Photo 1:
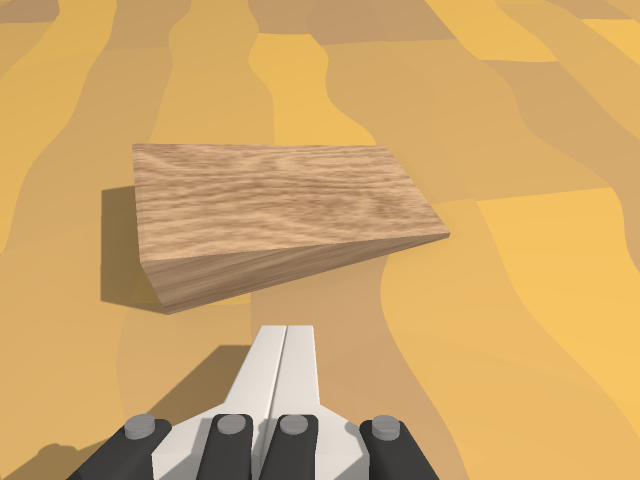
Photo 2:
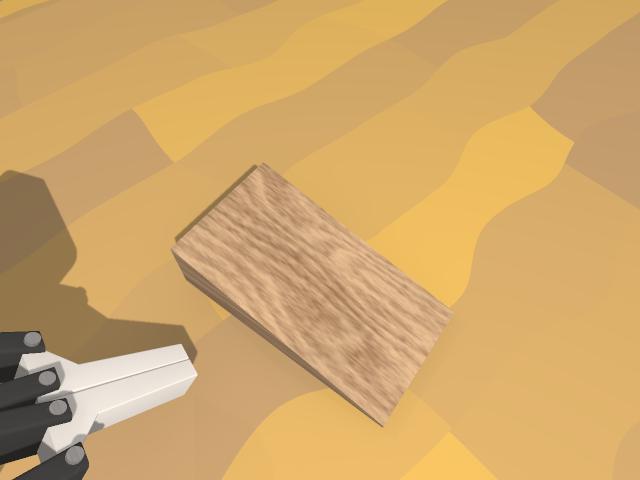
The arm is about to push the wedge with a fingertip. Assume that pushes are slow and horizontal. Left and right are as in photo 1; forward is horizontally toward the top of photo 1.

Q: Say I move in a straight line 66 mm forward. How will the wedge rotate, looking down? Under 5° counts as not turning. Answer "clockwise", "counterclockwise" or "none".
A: counterclockwise
